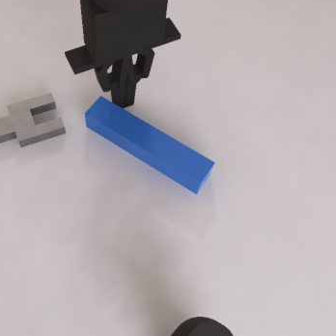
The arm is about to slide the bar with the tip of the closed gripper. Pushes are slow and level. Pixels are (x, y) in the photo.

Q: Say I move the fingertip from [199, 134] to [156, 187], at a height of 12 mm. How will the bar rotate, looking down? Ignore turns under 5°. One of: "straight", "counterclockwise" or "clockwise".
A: clockwise
